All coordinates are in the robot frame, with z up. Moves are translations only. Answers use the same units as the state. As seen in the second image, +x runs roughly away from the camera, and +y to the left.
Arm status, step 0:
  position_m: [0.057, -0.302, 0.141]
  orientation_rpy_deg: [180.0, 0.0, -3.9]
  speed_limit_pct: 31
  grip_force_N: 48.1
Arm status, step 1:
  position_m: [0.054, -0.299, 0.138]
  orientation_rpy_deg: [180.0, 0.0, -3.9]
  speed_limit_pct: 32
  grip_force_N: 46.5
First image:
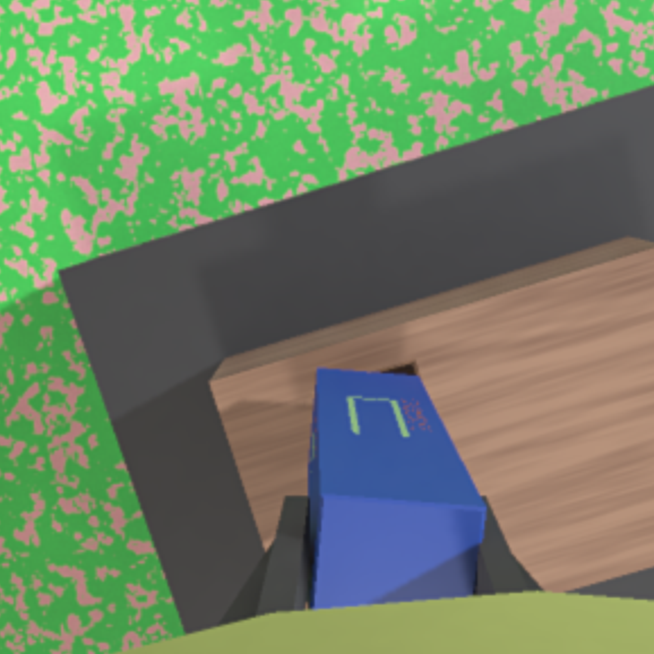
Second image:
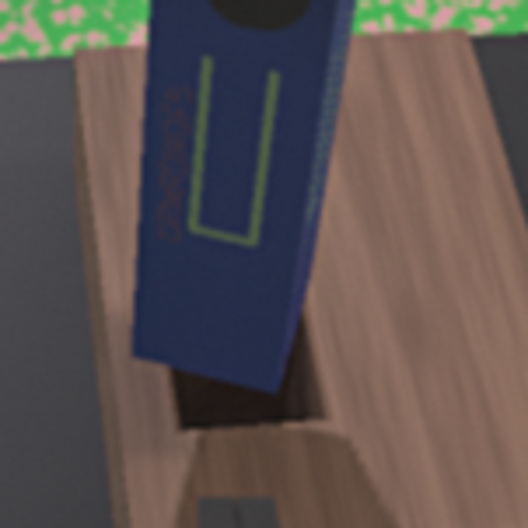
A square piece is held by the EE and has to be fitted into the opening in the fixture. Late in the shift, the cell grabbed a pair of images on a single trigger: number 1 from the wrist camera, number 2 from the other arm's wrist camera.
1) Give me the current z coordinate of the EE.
0.138
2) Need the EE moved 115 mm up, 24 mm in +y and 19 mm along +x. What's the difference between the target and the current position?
[0.019, 0.024, 0.115]
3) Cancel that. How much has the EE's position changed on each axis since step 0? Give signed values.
[-0.003, 0.003, -0.003]
